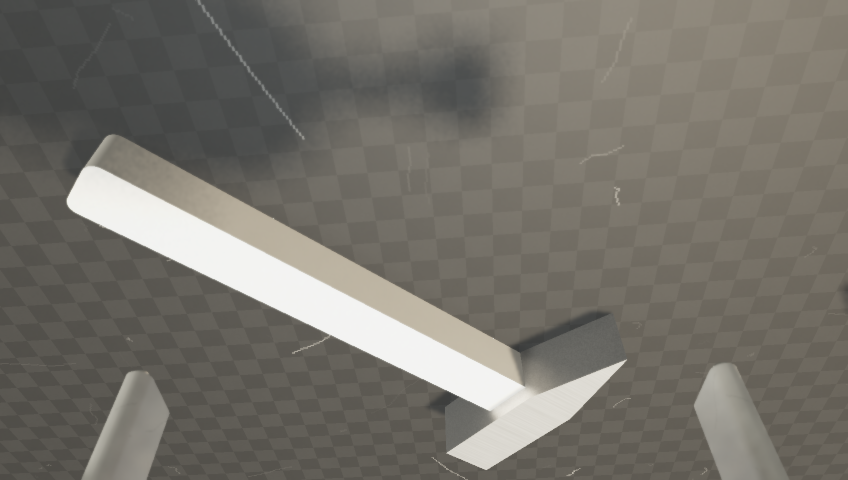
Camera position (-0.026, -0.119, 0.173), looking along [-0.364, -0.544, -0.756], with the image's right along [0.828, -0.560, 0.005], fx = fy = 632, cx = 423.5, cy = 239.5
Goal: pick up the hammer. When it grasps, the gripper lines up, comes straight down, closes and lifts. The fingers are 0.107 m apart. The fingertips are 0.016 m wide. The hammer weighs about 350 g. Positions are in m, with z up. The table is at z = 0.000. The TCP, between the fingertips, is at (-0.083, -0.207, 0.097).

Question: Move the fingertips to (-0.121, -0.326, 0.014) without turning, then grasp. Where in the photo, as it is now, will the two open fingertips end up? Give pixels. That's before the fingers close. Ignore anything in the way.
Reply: (382, 396) and (635, 393)

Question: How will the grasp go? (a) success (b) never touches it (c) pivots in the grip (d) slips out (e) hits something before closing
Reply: a

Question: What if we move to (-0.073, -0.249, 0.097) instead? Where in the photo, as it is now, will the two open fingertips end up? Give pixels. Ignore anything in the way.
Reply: (334, 465) and (800, 459)

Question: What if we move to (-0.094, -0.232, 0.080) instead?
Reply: (233, 397) and (666, 392)

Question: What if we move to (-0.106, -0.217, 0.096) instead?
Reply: (130, 446) and (612, 440)

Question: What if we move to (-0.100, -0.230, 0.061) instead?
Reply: (229, 342) and (622, 337)

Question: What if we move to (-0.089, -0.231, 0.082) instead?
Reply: (243, 396) and (687, 390)

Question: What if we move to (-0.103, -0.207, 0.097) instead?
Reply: (98, 422) and (604, 416)

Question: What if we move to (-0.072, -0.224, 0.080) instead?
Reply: (275, 350) and (745, 344)
